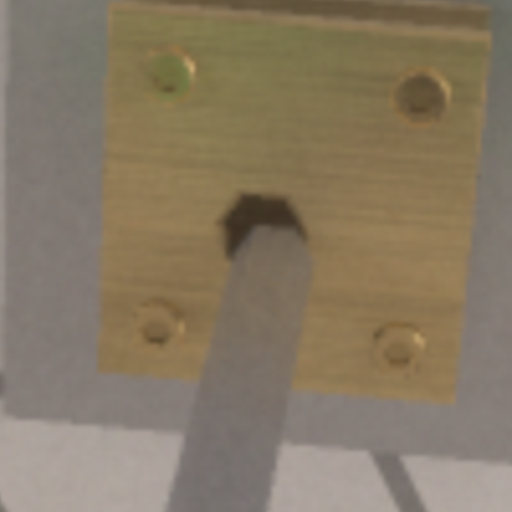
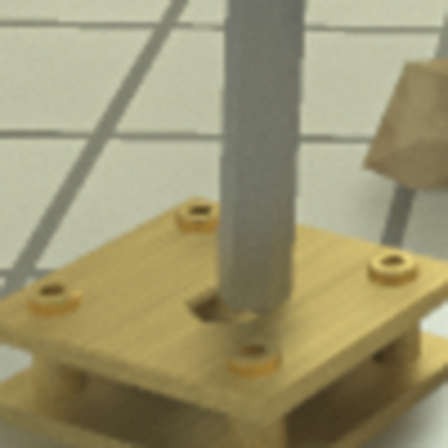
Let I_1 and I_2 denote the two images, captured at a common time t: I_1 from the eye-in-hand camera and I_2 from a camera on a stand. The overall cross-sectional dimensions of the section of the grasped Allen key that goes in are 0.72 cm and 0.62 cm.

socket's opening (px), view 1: (261, 232)
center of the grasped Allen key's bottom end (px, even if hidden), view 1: (274, 255)
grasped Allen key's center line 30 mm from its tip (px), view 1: (230, 451)
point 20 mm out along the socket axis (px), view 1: (235, 326)
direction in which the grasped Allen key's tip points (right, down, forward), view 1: [0.09, -0.44, 0.89]
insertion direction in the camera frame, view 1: [0.07, -0.33, 0.94]
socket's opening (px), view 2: (229, 303)
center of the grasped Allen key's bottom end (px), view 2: (253, 298)
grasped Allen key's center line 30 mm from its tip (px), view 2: (265, 10)
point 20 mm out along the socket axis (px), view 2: (217, 108)
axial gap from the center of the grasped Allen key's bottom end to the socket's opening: 0.5 mm
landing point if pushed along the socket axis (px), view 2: (254, 302)
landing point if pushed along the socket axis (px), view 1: (275, 253)

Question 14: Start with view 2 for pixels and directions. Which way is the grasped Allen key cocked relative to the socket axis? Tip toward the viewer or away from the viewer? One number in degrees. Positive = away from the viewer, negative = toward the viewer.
+5

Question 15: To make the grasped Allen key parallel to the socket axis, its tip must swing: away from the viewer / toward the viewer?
toward

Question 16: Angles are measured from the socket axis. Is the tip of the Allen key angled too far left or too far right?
Too far left

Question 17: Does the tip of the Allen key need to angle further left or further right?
Further right
